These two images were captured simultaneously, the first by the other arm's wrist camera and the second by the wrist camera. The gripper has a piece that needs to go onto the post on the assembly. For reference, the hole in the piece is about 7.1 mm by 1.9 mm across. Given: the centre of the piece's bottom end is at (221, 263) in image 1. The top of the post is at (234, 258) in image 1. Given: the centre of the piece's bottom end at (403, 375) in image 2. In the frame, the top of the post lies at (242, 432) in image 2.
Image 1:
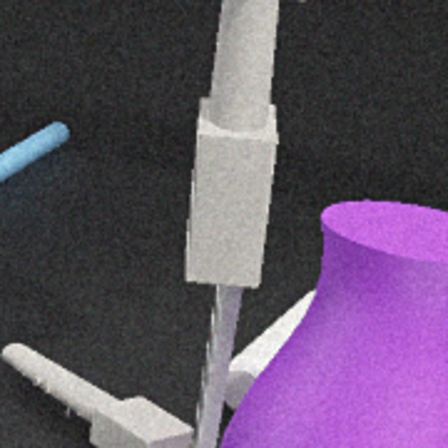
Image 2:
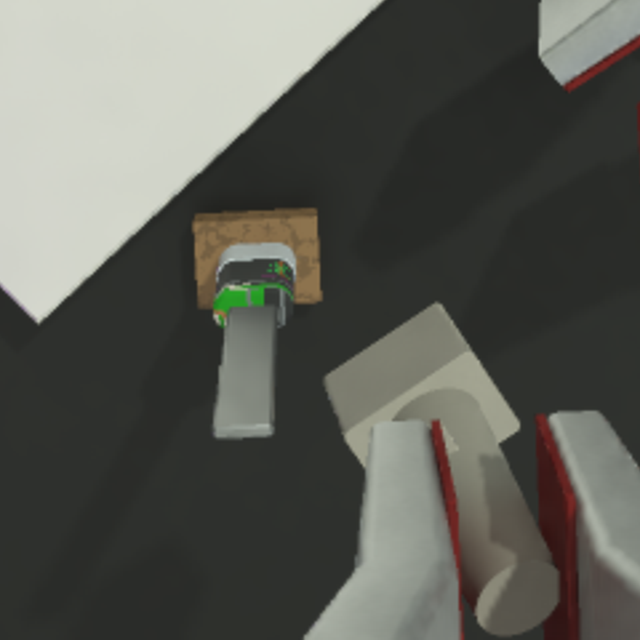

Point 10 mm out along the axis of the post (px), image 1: (245, 190)
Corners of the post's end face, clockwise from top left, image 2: (211, 427), (272, 424), (273, 437), (212, 440)
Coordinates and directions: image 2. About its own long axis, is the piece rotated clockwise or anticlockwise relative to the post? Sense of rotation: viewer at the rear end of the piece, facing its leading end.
Anticlockwise
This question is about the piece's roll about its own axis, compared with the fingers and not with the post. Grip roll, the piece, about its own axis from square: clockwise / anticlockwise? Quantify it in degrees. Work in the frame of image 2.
Anticlockwise, 30°
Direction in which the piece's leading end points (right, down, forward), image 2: [-0.11, -0.11, 0.99]
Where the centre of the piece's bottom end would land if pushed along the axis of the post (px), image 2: (401, 361)
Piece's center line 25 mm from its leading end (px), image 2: (442, 450)
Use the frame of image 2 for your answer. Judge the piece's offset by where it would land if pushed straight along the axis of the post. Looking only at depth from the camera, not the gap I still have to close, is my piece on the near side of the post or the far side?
It's on the near side.
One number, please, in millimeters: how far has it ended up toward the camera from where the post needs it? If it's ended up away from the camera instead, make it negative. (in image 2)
+7 mm
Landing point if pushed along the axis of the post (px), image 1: (215, 300)
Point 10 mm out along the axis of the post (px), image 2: (239, 462)
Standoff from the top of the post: 5 mm
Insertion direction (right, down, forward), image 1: [-0.12, 0.92, 0.38]
